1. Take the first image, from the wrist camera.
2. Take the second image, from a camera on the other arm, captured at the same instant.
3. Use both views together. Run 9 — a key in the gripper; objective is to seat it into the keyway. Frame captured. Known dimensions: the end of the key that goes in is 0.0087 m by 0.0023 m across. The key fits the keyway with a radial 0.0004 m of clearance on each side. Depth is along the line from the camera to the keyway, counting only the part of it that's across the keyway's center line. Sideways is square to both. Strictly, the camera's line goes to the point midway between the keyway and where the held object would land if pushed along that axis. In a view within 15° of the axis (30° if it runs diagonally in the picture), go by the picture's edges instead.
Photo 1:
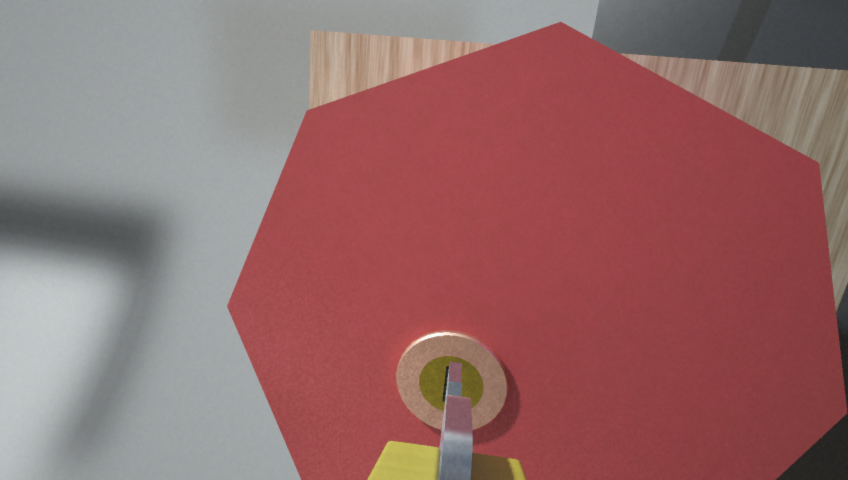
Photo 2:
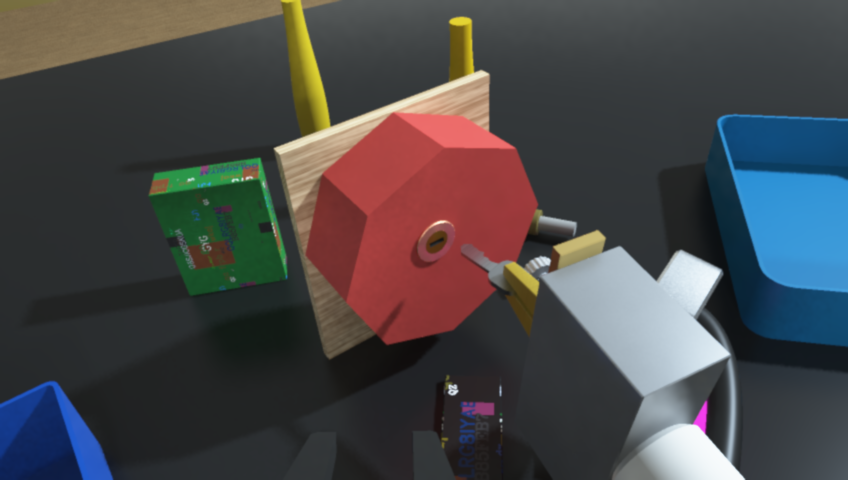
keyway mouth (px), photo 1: (450, 384)
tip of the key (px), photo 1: (453, 377)
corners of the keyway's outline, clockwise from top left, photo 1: (446, 365), (459, 368), (455, 403), (442, 401)
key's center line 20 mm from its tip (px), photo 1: (451, 430)
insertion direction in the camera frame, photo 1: [0.18, -0.28, 0.94]
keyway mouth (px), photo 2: (436, 242)
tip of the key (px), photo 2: (462, 246)
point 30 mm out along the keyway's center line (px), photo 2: (470, 271)
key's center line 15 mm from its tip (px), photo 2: (483, 260)
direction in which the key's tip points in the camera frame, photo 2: [-0.71, -0.49, 0.51]
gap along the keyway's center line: 10.9 mm
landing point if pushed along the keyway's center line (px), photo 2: (450, 236)
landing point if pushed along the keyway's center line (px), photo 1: (459, 350)
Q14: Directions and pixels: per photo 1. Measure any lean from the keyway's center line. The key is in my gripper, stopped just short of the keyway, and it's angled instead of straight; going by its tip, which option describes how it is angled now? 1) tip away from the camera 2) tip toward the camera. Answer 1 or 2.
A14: 1
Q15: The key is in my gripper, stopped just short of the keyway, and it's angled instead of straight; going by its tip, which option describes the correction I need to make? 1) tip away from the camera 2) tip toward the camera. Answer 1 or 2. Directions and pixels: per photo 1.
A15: 2
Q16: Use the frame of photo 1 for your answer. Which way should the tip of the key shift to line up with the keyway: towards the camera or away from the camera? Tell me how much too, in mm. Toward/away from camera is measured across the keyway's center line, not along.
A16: 9.1 mm away
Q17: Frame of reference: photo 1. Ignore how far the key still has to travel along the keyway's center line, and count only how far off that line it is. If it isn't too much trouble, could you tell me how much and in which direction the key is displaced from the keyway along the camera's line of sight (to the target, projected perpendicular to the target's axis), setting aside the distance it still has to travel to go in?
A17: 9.1 mm toward the camera
